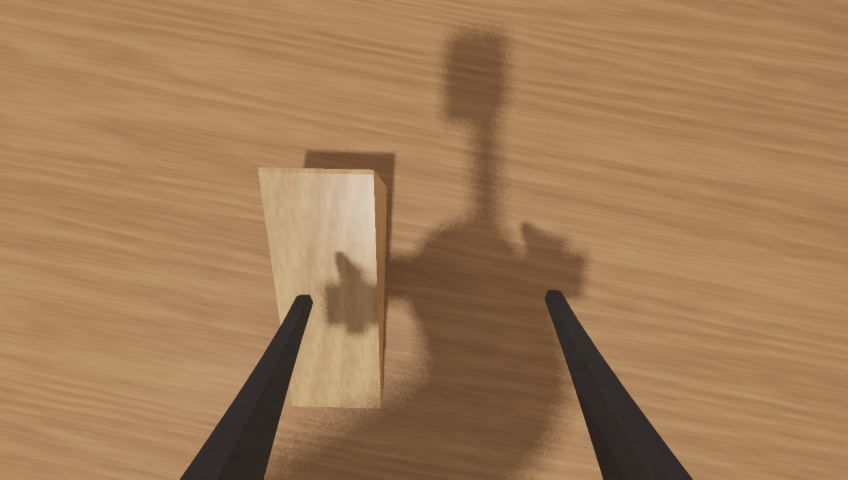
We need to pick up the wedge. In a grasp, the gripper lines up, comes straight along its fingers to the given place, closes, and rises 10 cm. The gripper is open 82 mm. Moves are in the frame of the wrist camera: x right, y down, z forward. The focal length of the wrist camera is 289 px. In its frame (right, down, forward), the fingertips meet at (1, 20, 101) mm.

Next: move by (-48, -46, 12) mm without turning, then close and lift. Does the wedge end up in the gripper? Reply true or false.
false

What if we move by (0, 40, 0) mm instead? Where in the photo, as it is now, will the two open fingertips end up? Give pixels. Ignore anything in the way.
(311, 410) and (546, 407)

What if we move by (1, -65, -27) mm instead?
(275, 68) and (595, 59)

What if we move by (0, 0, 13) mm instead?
(324, 291) and (531, 287)

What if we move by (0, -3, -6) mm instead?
(304, 294) and (553, 290)
